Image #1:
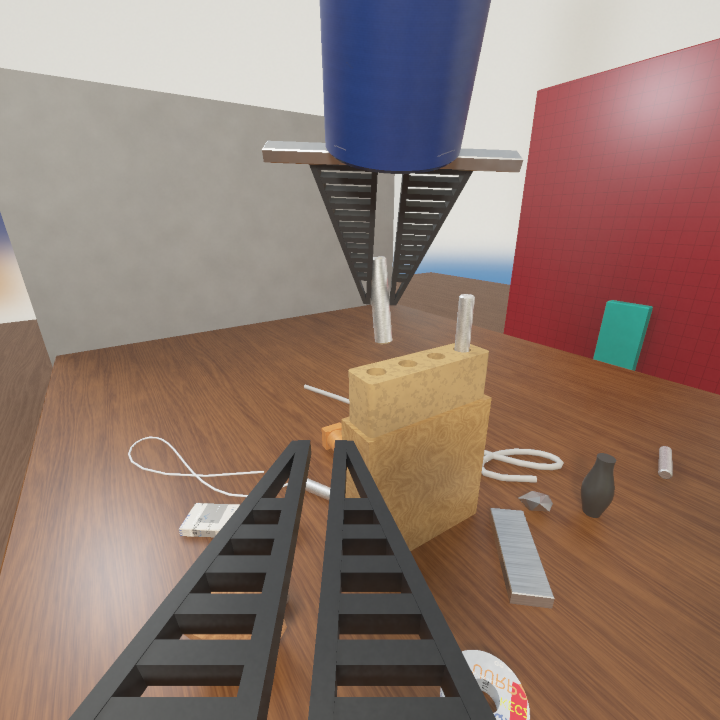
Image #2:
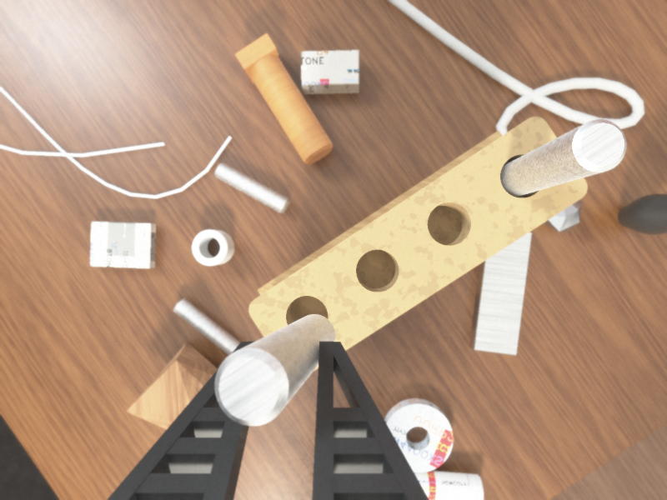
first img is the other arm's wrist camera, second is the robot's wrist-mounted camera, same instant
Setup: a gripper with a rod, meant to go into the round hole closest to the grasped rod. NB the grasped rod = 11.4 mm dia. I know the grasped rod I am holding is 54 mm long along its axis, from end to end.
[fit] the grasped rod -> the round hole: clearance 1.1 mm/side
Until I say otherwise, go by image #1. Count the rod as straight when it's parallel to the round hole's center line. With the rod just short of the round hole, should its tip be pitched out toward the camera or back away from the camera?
Back away from the camera
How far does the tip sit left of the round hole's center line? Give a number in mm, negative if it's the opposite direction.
-4.7
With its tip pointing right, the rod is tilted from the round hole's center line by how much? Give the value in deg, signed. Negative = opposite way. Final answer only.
5
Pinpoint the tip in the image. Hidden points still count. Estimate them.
[383, 342]
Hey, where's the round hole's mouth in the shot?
[376, 371]
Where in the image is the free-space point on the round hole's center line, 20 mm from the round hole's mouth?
[376, 343]
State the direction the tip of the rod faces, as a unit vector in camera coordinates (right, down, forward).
[0.10, 0.95, 0.30]
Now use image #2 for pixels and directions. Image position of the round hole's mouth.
[306, 316]
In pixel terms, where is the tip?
[315, 334]
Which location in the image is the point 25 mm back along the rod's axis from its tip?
[294, 351]
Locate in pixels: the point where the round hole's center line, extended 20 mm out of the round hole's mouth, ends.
[299, 329]
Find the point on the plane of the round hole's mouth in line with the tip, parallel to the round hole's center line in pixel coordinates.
[321, 320]
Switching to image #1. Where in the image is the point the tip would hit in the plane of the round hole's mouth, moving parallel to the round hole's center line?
[383, 372]
